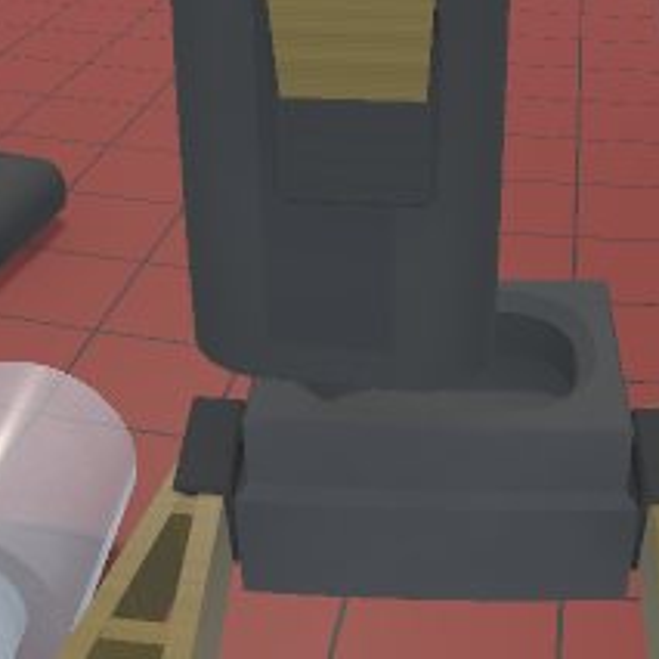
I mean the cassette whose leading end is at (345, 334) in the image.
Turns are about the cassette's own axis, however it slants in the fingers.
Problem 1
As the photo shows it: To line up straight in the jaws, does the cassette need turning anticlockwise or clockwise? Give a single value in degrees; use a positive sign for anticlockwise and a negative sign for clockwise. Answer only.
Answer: 4
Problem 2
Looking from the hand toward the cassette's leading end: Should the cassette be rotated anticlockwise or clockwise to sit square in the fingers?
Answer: Anticlockwise
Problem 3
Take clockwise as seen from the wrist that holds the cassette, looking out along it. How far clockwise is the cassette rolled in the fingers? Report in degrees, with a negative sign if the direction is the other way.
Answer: 4
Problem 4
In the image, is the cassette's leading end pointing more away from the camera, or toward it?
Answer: Away
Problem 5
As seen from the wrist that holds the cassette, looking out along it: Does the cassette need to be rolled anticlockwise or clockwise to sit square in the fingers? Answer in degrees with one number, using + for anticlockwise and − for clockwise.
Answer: 4
